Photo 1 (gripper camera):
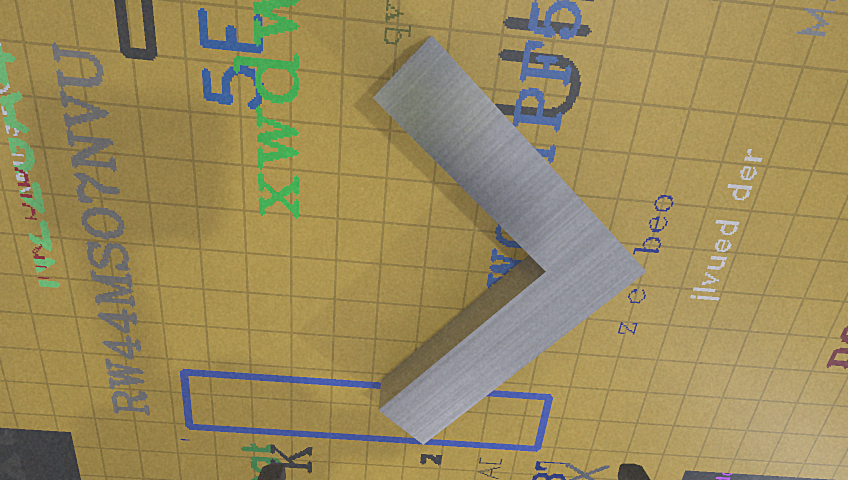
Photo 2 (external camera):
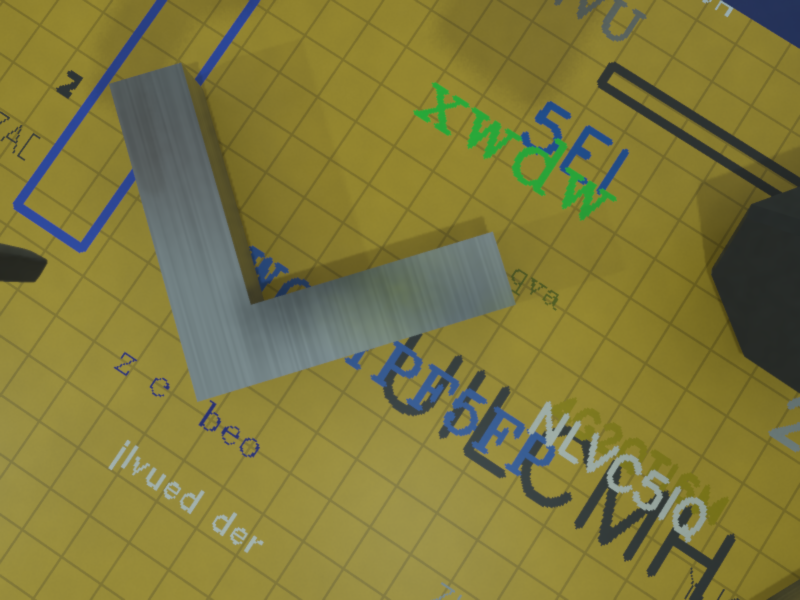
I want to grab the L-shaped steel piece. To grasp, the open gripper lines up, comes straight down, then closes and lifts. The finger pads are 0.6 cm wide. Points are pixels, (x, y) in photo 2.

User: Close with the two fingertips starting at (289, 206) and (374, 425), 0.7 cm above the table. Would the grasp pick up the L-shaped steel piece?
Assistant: Yes
